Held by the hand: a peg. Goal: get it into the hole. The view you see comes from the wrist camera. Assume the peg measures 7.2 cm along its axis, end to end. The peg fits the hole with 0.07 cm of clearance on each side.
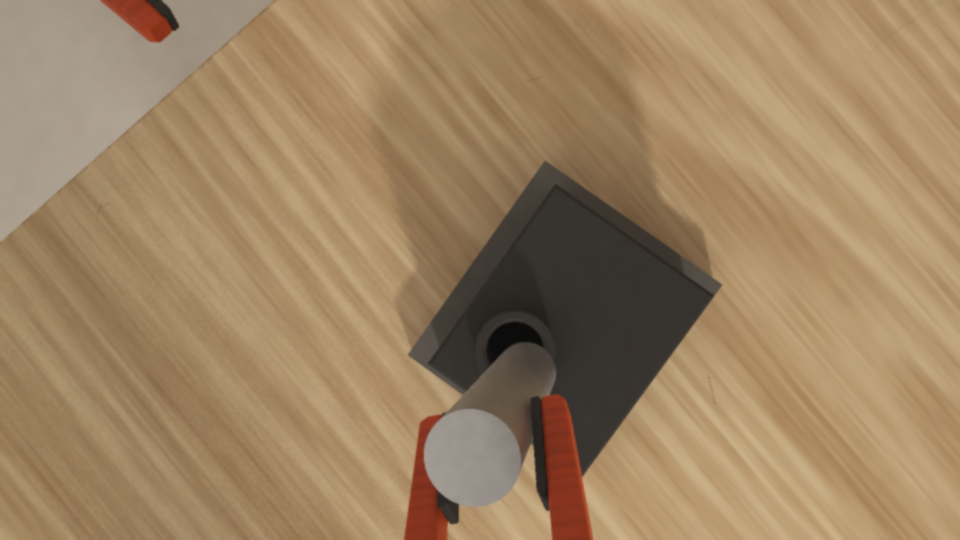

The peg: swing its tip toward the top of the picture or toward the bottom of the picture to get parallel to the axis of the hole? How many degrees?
down, 1.4°

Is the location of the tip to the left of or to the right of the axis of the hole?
right

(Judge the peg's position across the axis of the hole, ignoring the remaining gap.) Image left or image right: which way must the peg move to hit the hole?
Image left

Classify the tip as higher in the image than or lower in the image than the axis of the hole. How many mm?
lower, 2.8 mm

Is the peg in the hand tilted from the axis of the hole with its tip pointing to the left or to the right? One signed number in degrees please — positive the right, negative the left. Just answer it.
7.1

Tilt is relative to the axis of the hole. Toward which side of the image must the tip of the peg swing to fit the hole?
Left

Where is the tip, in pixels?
(526, 371)

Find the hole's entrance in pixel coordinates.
(515, 351)

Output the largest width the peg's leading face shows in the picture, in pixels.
60 px

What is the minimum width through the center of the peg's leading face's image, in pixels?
58 px

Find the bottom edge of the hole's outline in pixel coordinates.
(515, 380)

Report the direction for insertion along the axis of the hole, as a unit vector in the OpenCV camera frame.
[0.06, -0.02, 1.00]

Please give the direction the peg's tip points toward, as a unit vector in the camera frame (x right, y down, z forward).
[0.18, -0.04, 0.98]

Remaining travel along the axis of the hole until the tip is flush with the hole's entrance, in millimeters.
Can't tell exactly from nearly end-on: probably 13 to 34 mm. A look from the side would settle it.

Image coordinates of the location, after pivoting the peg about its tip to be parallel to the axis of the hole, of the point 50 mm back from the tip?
(527, 415)

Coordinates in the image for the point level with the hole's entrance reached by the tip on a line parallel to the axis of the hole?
(525, 360)
